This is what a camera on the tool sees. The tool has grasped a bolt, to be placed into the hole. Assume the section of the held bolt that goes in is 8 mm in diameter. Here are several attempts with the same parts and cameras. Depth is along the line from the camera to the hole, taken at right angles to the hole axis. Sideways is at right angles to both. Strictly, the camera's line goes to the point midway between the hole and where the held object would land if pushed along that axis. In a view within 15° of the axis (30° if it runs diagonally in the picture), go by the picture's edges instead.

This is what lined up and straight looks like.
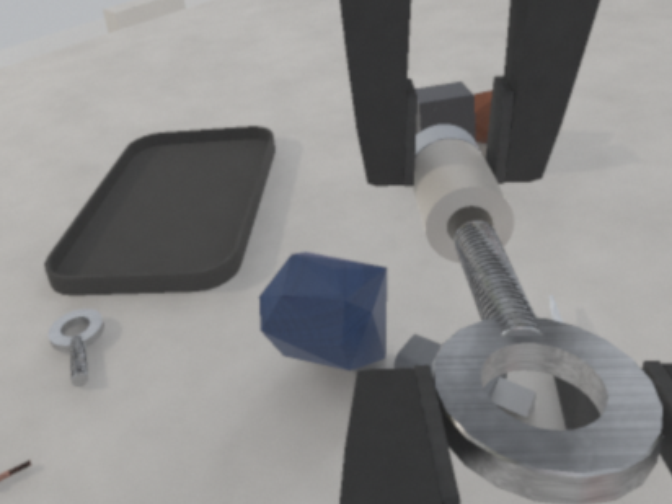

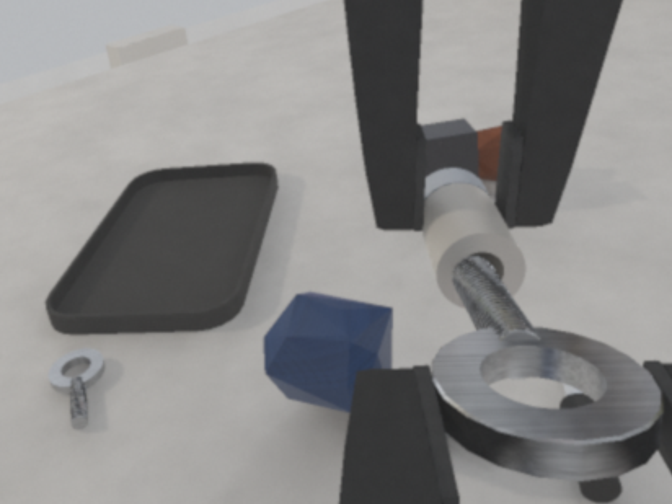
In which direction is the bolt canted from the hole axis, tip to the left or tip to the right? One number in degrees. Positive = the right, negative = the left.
-3.7
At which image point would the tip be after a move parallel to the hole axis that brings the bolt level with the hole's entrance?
x=471, y=273

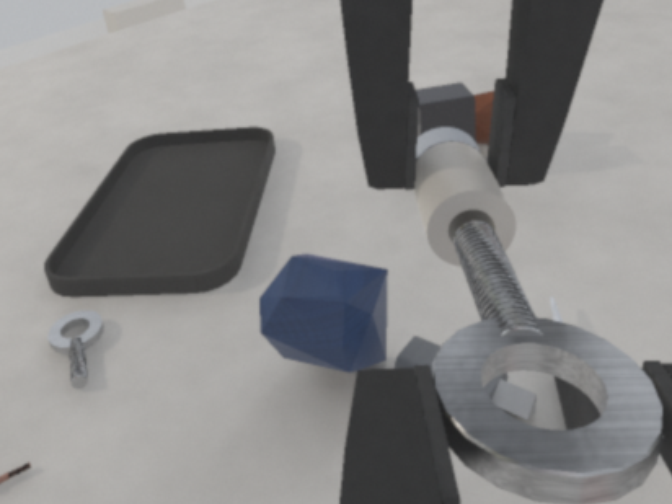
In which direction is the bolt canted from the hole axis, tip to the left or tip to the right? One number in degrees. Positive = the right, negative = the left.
-0.1
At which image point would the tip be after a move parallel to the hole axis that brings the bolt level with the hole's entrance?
x=470, y=228

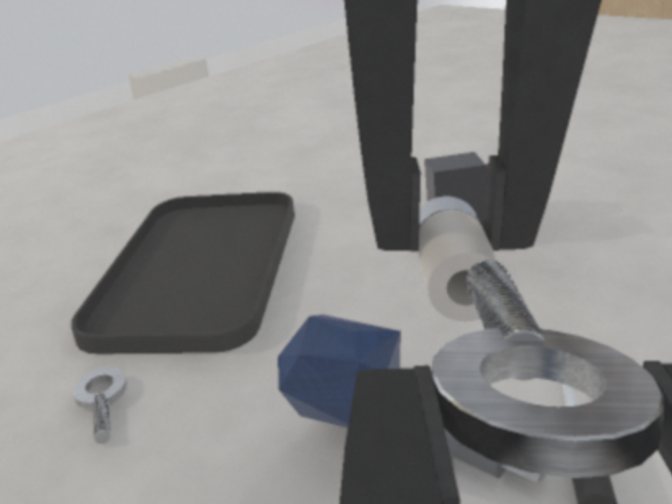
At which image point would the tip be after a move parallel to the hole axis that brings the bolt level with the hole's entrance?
x=470, y=239

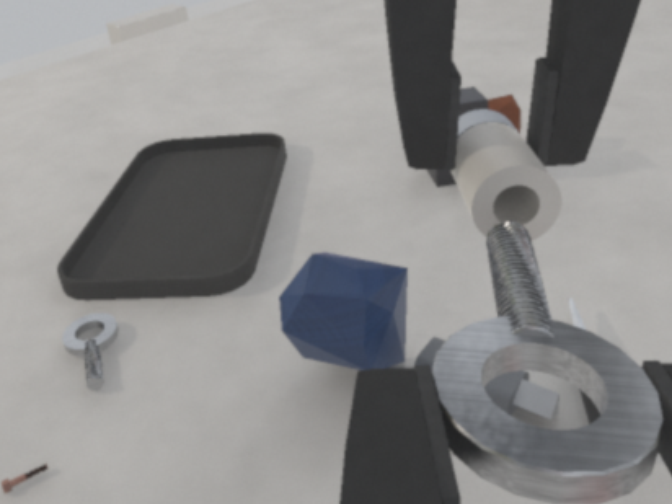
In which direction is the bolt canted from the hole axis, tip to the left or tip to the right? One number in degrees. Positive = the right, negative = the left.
8.1
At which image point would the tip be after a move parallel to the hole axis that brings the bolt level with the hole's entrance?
x=500, y=225

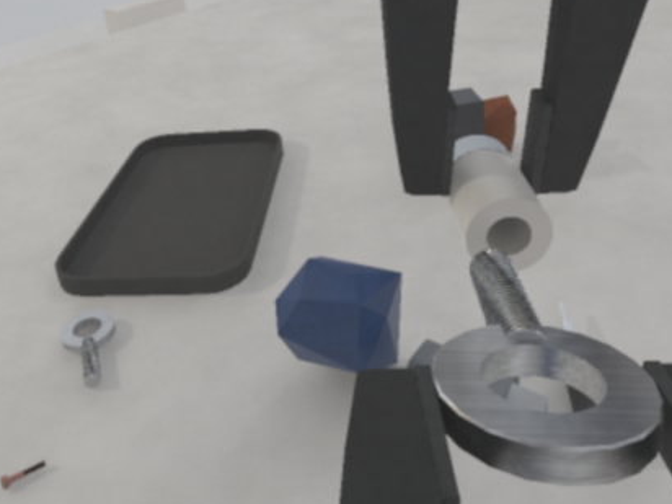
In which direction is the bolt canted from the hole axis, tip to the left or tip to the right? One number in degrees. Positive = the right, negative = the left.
0.1
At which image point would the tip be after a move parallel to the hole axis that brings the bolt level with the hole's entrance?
x=482, y=249

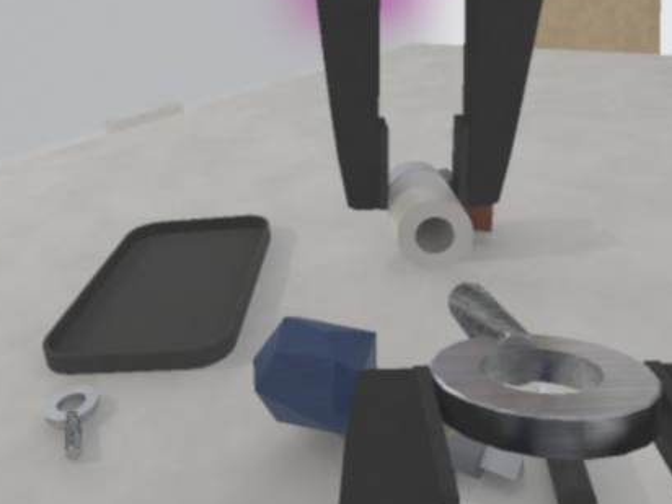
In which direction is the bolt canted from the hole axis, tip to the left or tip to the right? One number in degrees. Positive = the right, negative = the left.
-5.3
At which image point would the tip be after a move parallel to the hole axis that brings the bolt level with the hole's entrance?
x=443, y=251

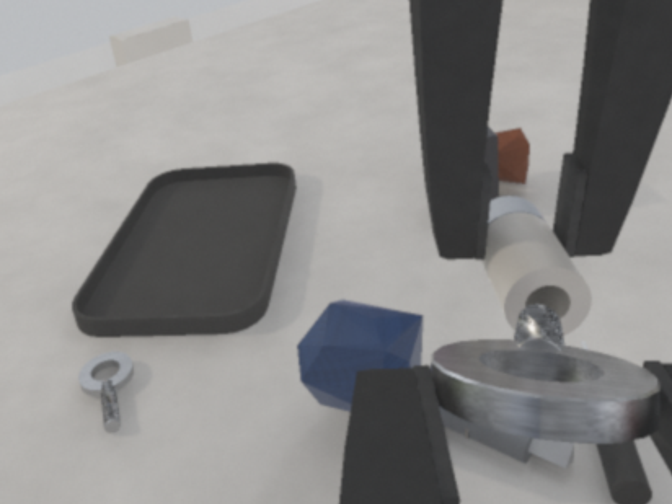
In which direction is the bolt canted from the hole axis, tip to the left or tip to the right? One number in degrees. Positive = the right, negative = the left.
4.2
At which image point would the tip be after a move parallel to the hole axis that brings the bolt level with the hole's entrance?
x=529, y=305
